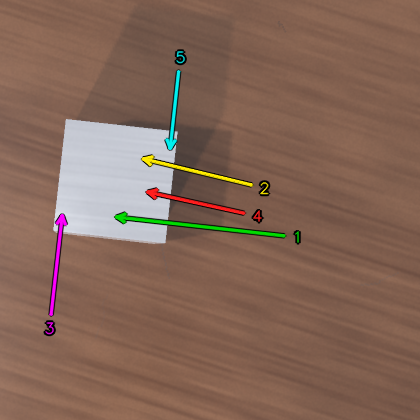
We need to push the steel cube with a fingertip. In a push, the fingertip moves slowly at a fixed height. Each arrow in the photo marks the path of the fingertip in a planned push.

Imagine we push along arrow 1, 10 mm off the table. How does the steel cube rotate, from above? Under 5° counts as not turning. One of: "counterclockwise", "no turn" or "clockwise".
clockwise
